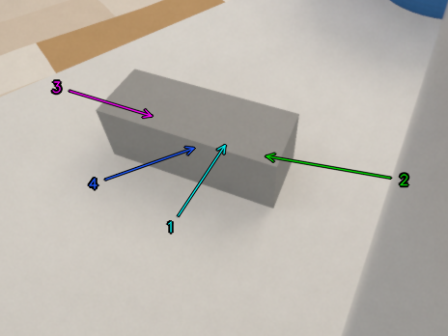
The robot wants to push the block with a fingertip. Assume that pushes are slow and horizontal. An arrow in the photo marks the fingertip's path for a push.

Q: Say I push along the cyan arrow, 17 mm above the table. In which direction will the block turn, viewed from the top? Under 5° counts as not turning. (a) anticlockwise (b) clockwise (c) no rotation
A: a
